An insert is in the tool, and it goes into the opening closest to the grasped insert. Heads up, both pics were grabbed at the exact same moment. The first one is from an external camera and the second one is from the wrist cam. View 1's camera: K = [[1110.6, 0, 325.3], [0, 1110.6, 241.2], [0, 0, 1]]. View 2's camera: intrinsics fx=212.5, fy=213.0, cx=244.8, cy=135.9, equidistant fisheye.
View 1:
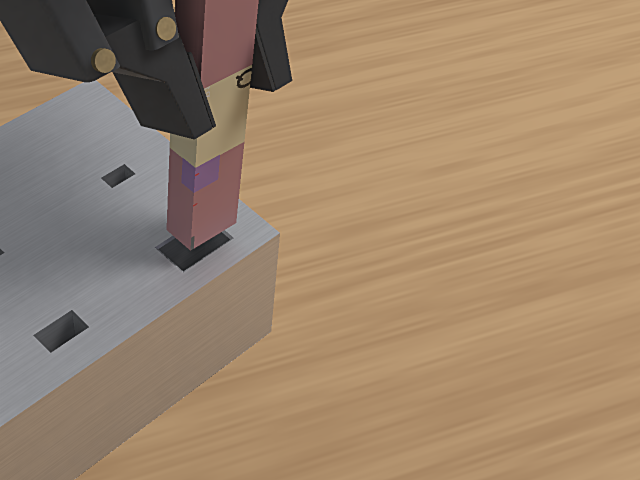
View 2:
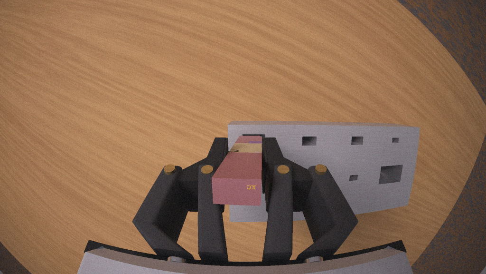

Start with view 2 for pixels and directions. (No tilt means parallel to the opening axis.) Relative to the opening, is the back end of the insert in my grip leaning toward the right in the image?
No
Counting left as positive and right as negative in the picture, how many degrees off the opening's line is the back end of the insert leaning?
4°
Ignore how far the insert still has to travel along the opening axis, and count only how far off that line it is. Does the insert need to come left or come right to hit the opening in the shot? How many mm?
Right, 2.3 mm
